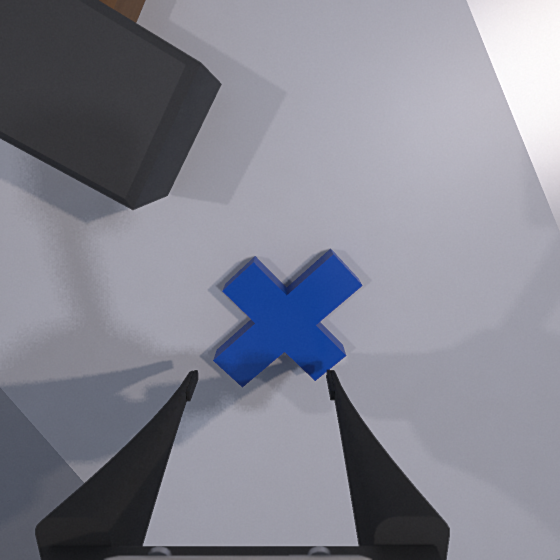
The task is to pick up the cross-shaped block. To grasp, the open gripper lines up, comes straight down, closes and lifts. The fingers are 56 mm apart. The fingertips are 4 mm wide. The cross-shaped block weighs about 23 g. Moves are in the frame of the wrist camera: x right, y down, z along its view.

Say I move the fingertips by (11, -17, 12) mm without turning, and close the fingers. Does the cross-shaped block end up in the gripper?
Yes.

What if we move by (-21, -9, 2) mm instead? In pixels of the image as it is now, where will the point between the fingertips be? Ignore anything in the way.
(215, 351)

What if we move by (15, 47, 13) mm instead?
(296, 467)

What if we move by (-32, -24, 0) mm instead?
(188, 319)

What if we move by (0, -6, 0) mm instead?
(262, 359)

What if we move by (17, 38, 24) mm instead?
(298, 440)
